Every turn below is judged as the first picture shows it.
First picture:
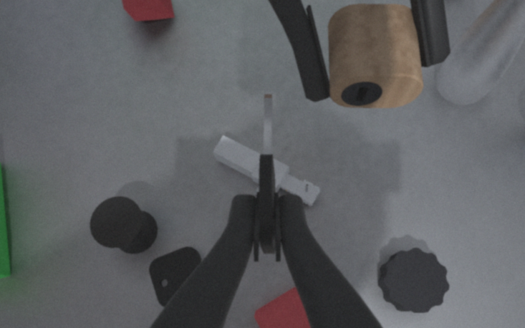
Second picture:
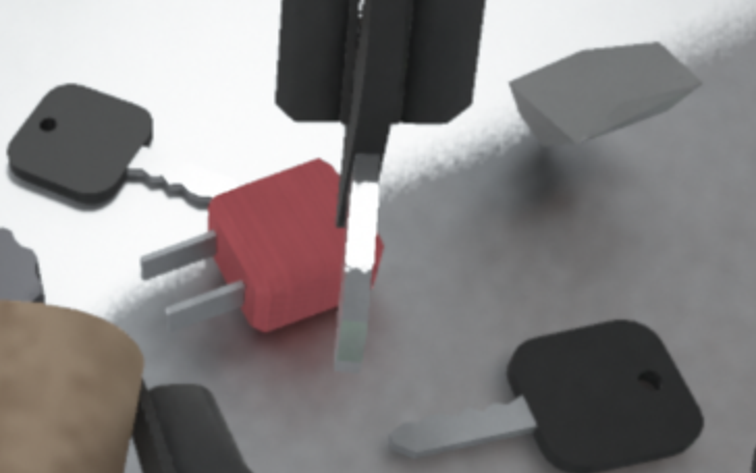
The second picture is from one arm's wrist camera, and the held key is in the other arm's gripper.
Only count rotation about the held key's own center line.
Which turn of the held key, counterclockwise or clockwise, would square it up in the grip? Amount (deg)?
3 degrees clockwise
